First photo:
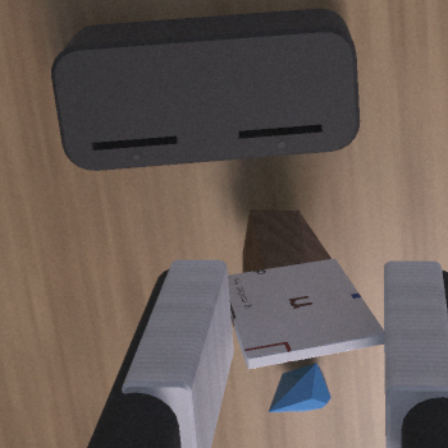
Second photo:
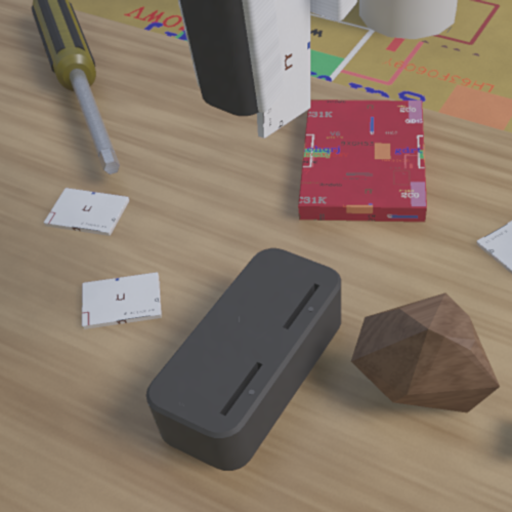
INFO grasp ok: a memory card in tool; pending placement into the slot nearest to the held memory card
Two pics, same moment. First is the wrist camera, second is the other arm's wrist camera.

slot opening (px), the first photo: (280, 131)
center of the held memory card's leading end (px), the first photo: (278, 271)
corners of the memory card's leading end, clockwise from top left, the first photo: (218, 276), (335, 258), (335, 267), (219, 285)
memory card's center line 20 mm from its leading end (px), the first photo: (301, 317)
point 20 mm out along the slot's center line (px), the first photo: (281, 158)
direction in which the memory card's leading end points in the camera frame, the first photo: [-0.26, -0.19, 0.95]
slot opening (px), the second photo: (301, 305)
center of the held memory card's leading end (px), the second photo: (285, 122)
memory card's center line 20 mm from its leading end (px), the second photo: (282, 46)
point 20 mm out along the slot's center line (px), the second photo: (298, 267)
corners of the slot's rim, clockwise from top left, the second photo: (314, 283), (320, 285), (288, 329), (282, 327)
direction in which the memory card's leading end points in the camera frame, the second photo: [-0.01, 0.72, 0.69]
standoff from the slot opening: 79.0 mm
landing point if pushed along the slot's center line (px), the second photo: (298, 309)
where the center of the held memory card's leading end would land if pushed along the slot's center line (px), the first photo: (273, 131)

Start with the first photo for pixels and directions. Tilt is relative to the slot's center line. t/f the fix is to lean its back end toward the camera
false

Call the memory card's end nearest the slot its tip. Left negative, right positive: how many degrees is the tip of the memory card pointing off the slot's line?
-11°

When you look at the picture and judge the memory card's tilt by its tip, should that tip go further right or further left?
The tip should go further right.

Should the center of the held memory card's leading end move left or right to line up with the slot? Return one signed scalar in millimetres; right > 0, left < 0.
1.9
